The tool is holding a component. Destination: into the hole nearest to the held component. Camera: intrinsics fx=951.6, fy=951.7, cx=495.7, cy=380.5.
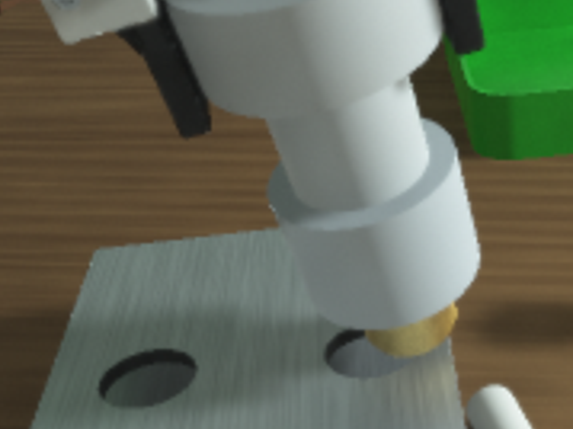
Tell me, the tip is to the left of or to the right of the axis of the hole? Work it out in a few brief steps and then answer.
Tip at (412, 327), hole at (371, 349)
Gap along the axis ≈ 3.1 mm
Pushed straight in, it lands at (413, 336)
Its miss has a component of 44.2 px to the right
Scale that way ≈ 3.62 px/mm
Offset = 44.2 / 3.62 = 12.2 mm
Answer: right
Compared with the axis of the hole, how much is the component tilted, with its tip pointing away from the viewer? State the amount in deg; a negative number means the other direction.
7
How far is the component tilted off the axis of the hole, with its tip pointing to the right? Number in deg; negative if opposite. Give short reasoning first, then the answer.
Tip at (412, 327)
50 mm back along its center line: (364, 178)
If it were straight, that would be at (391, 160)
The difference has a component of 29.6 px to the left
At about 4.15 px/mm, that's 29.6 / 4.15 = 7.1 mm
Its tail end leans asin(7.1 / 50) = 8° that way, so its tip points to the right
Answer: 8
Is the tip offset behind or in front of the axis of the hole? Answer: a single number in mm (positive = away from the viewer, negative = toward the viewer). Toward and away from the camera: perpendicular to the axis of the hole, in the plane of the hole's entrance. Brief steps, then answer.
Tip at (412, 327), hole at (371, 349)
Gap along the axis ≈ 3.1 mm
Pushed straight in, it lands at (413, 336)
Its miss has a component of 6.7 px away from the viewer
Scale that way ≈ 2.11 px/mm
Offset = 6.7 / 2.11 = 3.2 mm
Answer: 3.2
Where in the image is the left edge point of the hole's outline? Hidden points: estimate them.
(324, 356)
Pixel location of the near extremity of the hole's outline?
(374, 377)
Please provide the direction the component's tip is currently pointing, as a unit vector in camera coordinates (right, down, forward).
[0.17, 0.67, 0.72]
